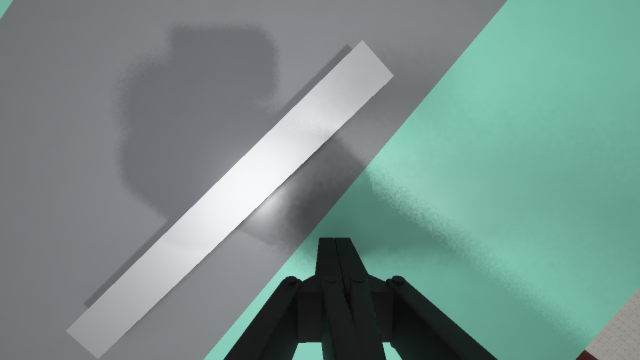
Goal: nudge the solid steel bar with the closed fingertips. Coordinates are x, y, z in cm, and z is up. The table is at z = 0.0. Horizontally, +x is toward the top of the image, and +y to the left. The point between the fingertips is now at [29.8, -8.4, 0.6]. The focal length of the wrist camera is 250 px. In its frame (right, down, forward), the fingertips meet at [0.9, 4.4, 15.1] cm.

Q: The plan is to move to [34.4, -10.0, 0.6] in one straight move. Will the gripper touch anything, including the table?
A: No.

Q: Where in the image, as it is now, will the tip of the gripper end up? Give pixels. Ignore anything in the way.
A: [362, 178]
